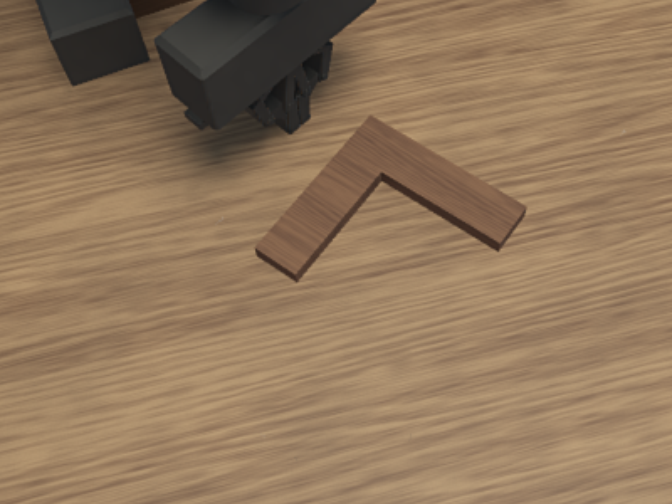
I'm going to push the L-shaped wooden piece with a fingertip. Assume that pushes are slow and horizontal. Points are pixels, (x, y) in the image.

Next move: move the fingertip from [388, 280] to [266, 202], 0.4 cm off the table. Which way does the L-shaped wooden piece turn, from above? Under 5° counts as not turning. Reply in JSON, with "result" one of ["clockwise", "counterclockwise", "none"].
{"result": "clockwise"}
